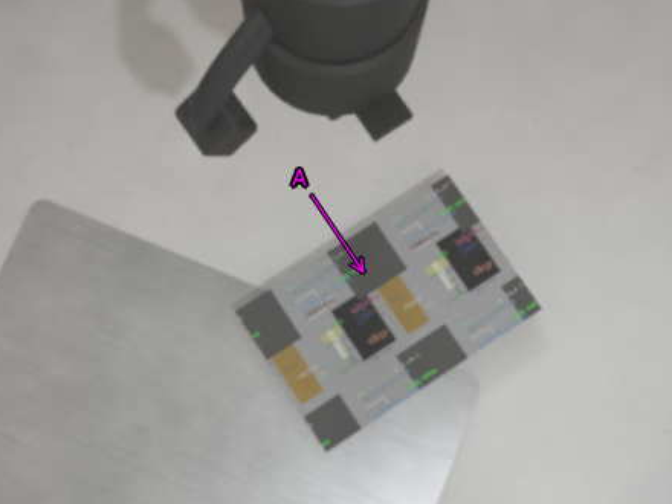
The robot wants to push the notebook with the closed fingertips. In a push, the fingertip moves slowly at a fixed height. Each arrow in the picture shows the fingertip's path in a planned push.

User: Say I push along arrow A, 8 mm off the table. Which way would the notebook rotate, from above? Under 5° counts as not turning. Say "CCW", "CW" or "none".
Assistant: none
